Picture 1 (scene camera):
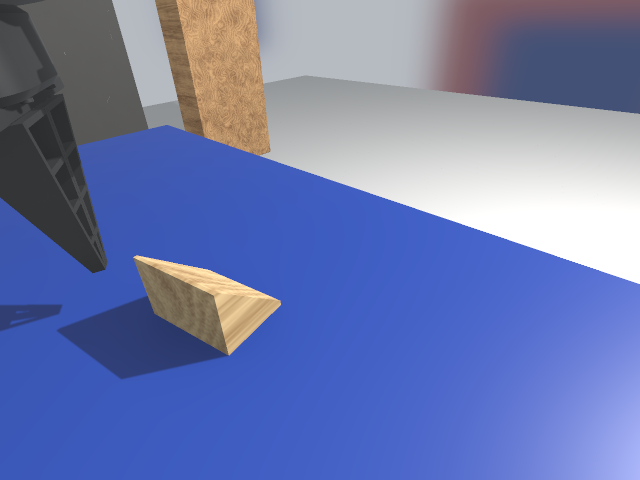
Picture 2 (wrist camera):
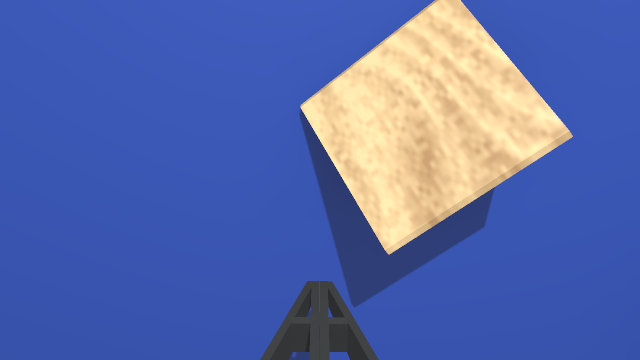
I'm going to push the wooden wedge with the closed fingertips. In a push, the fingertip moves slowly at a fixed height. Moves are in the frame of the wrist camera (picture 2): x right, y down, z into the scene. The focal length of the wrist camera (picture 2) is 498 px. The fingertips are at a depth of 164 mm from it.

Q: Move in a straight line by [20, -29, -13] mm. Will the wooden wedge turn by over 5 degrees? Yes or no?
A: No

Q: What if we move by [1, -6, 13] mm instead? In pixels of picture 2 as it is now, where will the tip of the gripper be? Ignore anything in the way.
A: [321, 264]

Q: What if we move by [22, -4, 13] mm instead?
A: [380, 270]

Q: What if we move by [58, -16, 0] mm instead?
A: [495, 241]
